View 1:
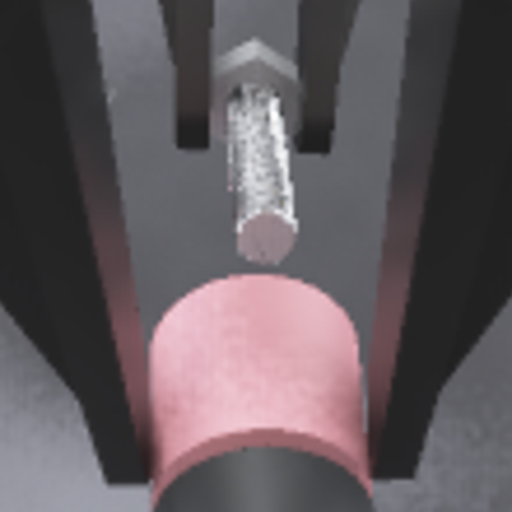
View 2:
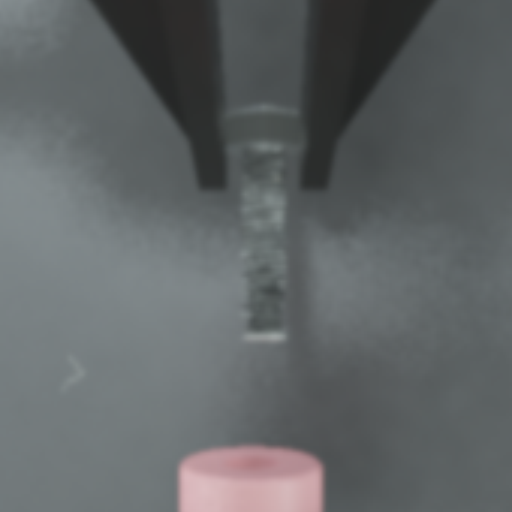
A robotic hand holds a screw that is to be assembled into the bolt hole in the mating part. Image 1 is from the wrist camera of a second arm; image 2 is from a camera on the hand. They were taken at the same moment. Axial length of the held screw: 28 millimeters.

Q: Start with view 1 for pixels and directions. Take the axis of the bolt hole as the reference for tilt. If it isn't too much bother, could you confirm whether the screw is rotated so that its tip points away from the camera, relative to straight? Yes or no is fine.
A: No

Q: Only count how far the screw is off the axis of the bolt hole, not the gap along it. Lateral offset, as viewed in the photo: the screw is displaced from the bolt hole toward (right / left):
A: Right

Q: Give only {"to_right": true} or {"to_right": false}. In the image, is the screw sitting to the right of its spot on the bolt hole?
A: {"to_right": true}

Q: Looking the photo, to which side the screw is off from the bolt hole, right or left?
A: Right
